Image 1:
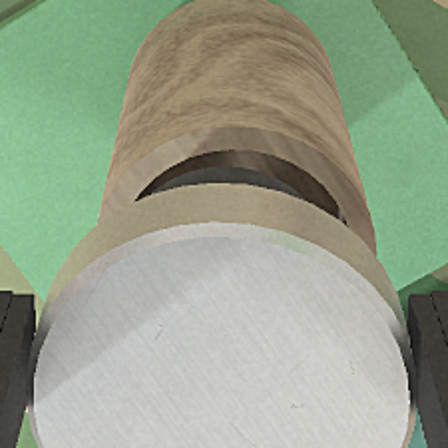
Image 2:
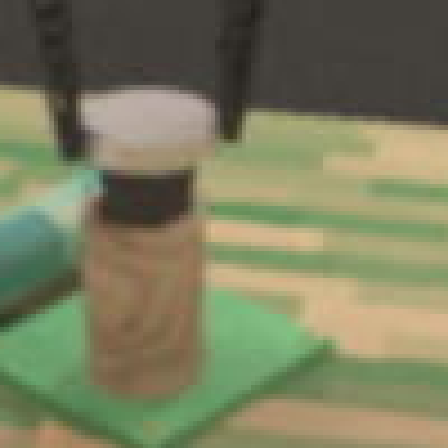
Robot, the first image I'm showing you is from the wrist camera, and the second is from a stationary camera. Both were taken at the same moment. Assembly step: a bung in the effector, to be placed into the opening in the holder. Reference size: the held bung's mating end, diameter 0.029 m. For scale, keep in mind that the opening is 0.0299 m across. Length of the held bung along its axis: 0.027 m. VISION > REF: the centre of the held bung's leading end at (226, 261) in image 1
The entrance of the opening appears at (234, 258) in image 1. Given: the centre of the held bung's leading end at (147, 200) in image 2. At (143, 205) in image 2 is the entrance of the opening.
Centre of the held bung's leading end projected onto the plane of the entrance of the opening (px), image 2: (147, 205)

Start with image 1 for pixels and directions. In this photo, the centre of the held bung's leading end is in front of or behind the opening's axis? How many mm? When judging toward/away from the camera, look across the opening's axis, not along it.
0.5 mm in front
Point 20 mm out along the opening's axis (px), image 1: (236, 354)

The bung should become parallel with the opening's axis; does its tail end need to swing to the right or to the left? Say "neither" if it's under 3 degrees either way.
neither
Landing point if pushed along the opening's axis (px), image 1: (226, 255)
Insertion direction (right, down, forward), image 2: [-0.02, 0.94, 0.33]
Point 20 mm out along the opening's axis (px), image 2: (142, 142)

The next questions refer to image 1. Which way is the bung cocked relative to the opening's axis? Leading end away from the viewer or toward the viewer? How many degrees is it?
1 degree toward
